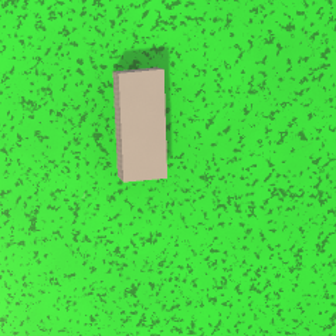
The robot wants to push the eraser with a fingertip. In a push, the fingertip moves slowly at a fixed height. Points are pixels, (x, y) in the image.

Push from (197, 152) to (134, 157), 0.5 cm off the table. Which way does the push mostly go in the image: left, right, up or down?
left

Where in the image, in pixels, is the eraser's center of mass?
(139, 124)

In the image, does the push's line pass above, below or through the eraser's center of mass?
Below it

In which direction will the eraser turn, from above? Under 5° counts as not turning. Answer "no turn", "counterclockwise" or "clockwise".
clockwise
